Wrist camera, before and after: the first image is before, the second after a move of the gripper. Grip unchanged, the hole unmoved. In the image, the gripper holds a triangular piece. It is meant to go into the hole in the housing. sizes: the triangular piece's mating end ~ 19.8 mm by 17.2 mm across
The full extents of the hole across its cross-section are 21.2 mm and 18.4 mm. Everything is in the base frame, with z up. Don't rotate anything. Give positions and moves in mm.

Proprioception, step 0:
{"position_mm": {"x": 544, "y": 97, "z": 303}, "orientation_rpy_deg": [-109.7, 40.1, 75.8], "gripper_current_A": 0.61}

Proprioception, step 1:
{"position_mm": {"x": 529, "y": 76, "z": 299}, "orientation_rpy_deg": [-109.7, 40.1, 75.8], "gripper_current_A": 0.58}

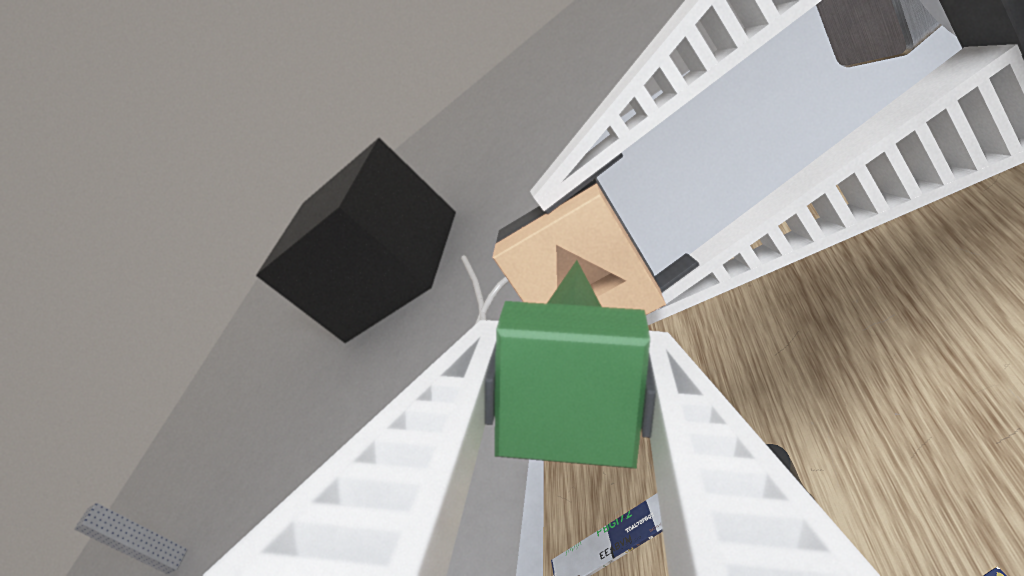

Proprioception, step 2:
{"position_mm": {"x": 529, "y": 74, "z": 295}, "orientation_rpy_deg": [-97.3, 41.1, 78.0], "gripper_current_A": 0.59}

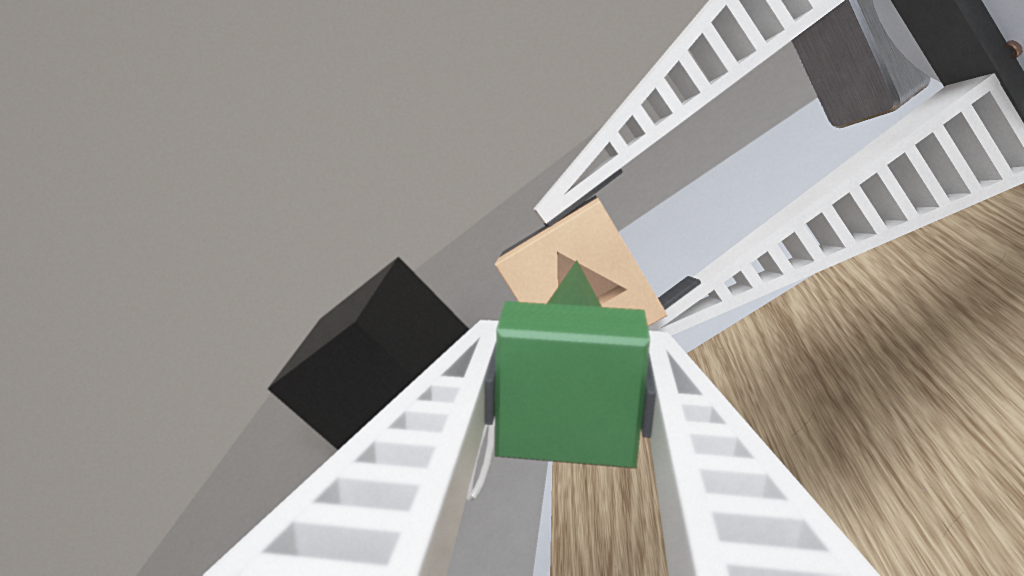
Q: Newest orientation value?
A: [-97.3, 41.1, 78.0]
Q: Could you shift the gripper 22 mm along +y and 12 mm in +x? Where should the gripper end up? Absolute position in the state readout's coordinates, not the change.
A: {"x": 541, "y": 96, "z": 295}
